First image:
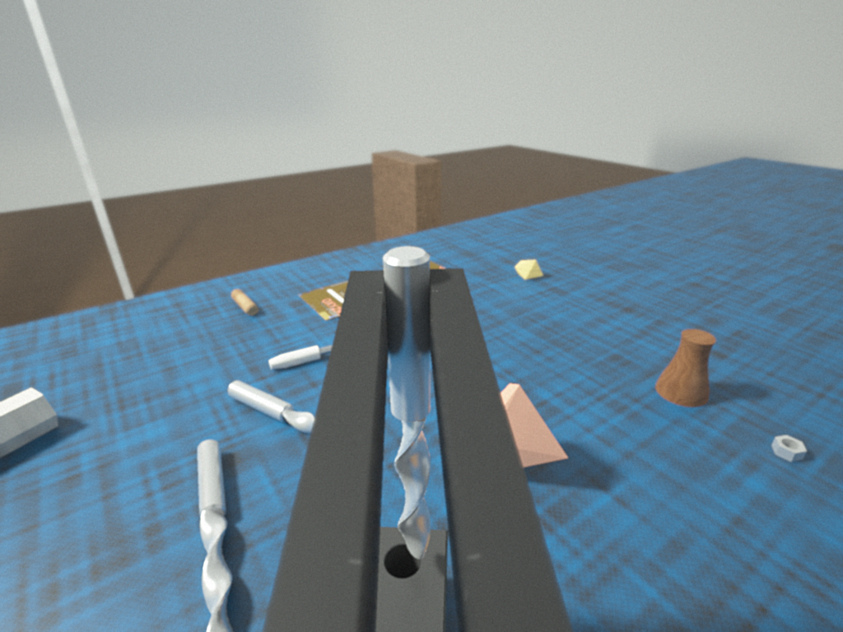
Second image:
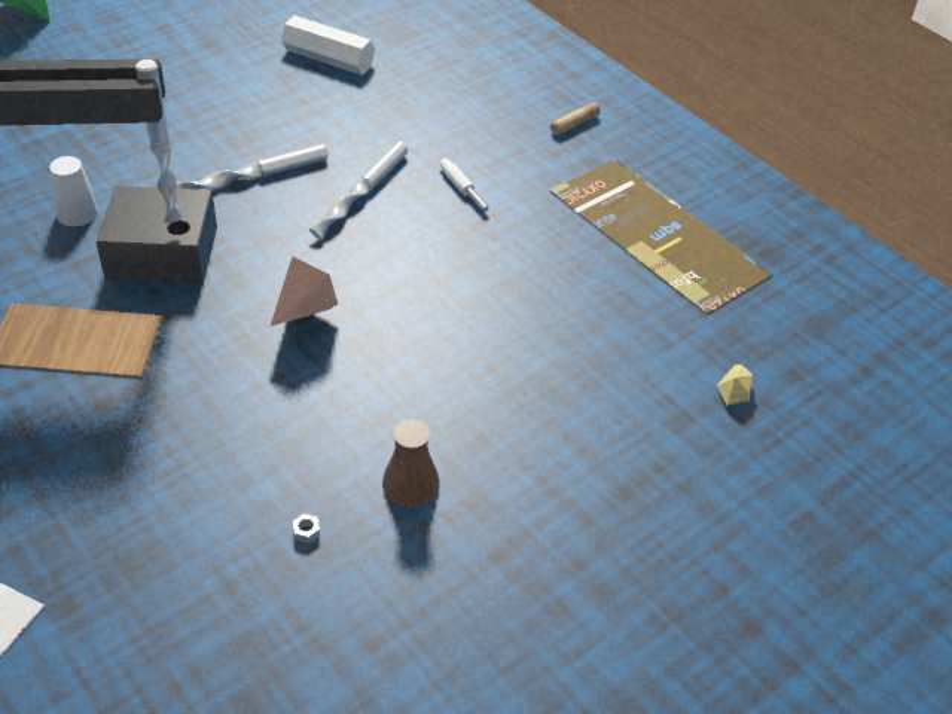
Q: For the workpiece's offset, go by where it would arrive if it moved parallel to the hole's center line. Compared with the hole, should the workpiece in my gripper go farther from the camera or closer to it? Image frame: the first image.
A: It should go farther from the camera.

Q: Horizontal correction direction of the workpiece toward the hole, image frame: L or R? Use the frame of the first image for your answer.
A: L

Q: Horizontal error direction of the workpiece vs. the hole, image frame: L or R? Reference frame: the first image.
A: R

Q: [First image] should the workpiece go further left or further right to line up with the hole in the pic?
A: further left
